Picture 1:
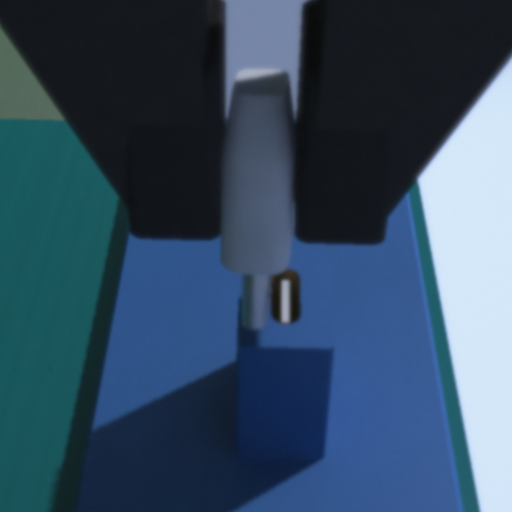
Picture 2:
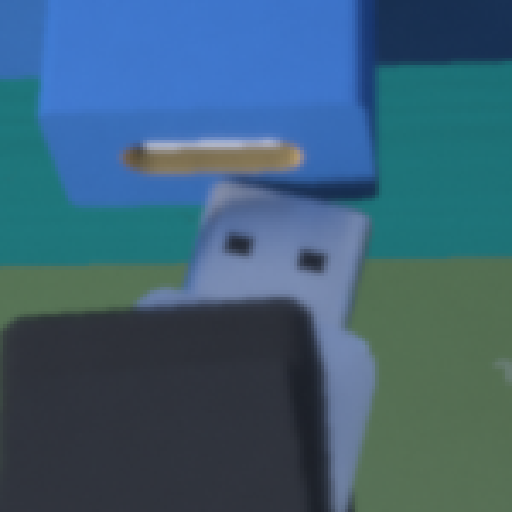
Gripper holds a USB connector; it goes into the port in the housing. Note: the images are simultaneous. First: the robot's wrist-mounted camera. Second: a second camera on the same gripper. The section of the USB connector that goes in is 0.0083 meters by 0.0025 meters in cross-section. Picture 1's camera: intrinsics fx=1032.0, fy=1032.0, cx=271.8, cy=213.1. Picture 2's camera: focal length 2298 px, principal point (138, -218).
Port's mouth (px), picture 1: (285, 295)
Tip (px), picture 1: (256, 310)
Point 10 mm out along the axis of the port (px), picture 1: (289, 220)
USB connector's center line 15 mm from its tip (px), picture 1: (259, 175)
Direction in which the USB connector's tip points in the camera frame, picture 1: [-0.02, 0.91, 0.40]
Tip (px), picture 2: (292, 203)
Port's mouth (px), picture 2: (211, 157)
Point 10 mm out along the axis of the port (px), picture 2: (204, 350)
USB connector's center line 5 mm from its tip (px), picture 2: (268, 295)
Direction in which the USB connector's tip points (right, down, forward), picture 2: [0.27, -0.79, 0.54]
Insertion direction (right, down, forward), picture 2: [0.05, -0.80, 0.60]
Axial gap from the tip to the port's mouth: 1.0 mm
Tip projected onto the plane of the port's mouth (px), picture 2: (292, 184)
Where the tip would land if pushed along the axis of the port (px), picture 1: (256, 318)

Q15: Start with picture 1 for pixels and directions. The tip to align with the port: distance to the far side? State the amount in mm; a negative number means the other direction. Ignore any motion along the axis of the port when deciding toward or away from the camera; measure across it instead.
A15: 3.8

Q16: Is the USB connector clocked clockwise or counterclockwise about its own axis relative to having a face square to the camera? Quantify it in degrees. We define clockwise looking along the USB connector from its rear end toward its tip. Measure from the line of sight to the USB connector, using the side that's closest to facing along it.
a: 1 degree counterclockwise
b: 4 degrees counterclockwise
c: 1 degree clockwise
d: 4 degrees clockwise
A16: d

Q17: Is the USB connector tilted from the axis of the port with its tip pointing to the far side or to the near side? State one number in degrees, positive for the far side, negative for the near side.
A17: -13

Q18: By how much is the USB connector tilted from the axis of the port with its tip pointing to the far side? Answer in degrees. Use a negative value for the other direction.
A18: -13

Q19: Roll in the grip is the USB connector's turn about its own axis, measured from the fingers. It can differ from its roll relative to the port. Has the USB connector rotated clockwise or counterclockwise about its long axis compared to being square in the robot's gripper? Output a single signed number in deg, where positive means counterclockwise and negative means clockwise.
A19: -4

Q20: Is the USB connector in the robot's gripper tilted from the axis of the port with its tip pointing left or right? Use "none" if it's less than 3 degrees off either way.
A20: none

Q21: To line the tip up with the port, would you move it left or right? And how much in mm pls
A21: 3.0 mm right

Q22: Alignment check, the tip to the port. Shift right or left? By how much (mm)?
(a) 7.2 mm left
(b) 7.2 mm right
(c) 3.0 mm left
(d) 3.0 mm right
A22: d

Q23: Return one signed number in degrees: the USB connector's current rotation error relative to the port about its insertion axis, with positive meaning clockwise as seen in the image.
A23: 4

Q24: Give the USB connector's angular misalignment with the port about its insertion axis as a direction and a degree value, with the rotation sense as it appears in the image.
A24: clockwise 4 deg

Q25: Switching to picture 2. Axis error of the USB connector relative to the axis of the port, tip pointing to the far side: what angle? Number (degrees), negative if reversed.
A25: -2
